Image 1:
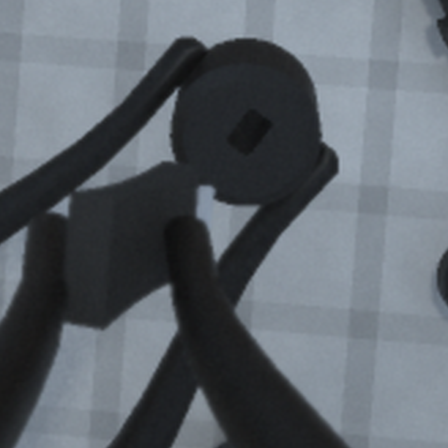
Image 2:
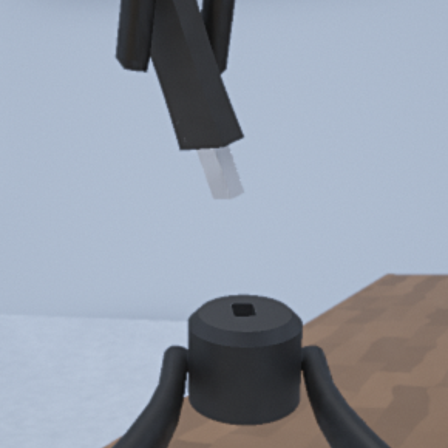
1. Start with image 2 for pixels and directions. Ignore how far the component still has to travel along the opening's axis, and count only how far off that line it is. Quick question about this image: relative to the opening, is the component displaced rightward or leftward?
It's displaced leftward.

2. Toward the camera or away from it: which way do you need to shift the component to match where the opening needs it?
Away

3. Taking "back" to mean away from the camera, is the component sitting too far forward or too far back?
too far forward

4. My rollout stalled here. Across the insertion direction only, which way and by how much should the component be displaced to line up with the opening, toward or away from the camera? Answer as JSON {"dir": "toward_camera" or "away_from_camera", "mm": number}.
{"dir": "away_from_camera", "mm": 7}

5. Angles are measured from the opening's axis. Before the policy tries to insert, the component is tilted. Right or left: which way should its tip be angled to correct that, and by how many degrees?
Left, 19 degrees

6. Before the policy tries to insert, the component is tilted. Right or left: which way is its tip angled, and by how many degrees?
Right, 19 degrees
